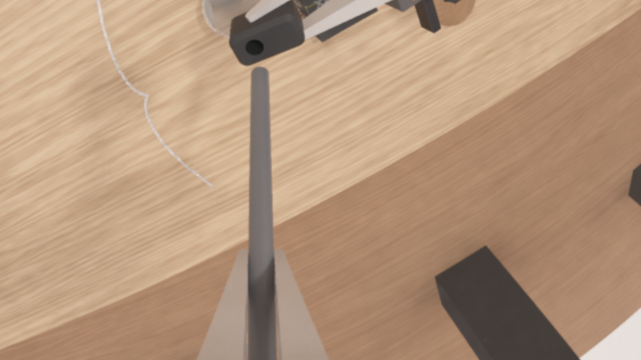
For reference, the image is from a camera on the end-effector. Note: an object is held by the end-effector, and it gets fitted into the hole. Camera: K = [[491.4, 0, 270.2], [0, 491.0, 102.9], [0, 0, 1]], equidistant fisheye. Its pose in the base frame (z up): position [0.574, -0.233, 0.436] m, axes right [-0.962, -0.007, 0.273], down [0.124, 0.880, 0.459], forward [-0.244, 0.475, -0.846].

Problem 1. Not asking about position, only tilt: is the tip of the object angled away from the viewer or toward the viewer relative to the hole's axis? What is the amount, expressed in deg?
4° toward

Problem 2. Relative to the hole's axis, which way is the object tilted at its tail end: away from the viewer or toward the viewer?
Away

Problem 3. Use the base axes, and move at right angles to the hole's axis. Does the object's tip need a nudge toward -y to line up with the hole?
Yes

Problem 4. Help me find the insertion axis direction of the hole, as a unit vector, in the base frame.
[-0.25, -0.16, -0.95]

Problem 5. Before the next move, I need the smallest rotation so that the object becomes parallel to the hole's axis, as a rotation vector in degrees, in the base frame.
[4, 0, -1]

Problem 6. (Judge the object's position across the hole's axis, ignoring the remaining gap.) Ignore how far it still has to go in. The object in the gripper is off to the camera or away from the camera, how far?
Away from the camera, 7 mm.

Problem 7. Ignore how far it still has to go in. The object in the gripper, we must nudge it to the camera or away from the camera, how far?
To the camera, 7 mm.

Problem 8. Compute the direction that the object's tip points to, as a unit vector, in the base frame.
[-0.25, -0.23, -0.94]
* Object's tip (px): (260, 73)
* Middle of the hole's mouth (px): (254, 47)
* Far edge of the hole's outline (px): (254, 55)
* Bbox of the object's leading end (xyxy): [250, 66, 269, 81]
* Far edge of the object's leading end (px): (259, 81)
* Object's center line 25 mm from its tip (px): (260, 115)
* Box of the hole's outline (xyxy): [245, 39, 263, 55]
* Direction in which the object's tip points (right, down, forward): [-0.02, -0.67, 0.75]
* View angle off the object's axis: 38°
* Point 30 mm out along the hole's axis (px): (254, 89)
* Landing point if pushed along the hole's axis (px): (259, 61)
